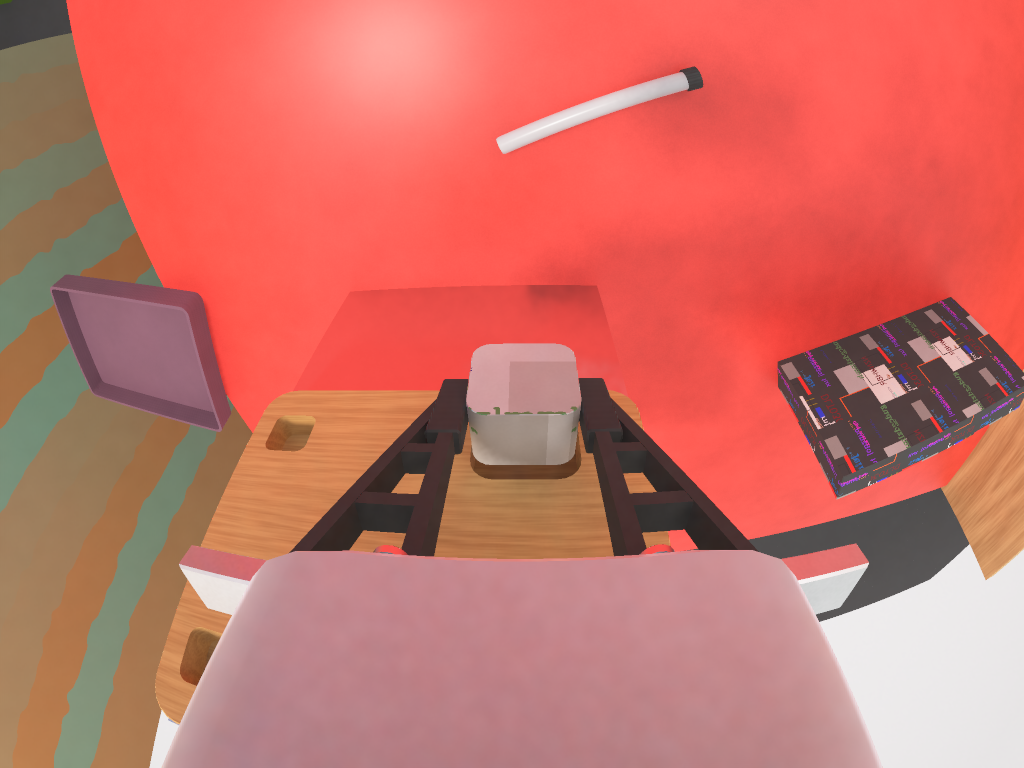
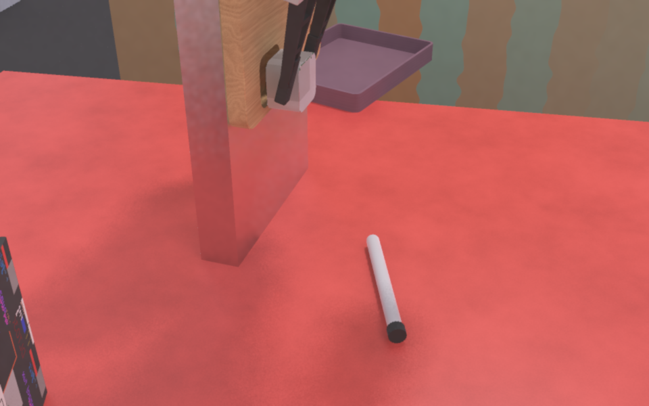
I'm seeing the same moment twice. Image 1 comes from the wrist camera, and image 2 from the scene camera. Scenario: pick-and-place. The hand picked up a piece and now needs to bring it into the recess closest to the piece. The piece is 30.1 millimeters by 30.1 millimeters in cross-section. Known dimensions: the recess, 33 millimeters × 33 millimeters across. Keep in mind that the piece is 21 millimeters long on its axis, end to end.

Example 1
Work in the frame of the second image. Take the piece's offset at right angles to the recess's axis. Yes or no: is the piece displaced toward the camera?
No
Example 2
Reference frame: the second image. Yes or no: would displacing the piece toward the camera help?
Yes
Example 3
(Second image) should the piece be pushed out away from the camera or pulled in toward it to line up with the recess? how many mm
pulled in toward the camera, 1.0 mm
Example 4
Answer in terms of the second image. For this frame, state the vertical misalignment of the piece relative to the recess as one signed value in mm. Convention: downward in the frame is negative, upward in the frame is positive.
-0.9 mm
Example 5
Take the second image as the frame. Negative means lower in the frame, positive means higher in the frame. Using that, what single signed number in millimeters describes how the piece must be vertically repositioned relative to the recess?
+0.9 mm
